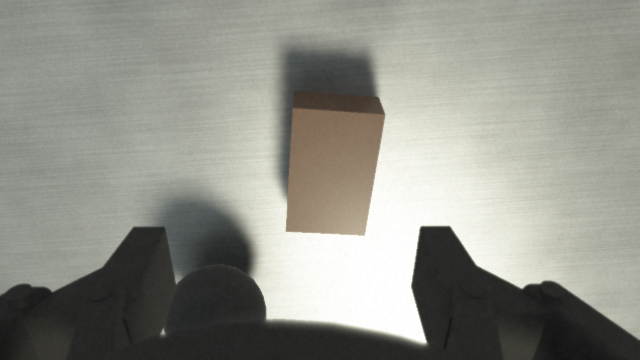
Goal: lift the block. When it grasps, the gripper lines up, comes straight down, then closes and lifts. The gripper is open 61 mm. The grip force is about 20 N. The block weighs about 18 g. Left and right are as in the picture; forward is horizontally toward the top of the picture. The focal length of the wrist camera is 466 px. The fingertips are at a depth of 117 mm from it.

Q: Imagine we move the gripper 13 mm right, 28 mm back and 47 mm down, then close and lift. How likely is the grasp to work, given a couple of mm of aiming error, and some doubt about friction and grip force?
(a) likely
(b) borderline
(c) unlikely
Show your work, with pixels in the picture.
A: Open fingertips: (250, 233) and (415, 233)
Their height above the table: 10 mm
Way in: clear.
The fingers overlap it by 5 mm from their tips.
Width at the pads: 27 mm
Once gripped, the pads press on it head-on.
Weight: about 18 g
Center of mass: (330, 166), 21 mm horizontally from the middle of where it's gripped
The pads can hold that.
Answer: a
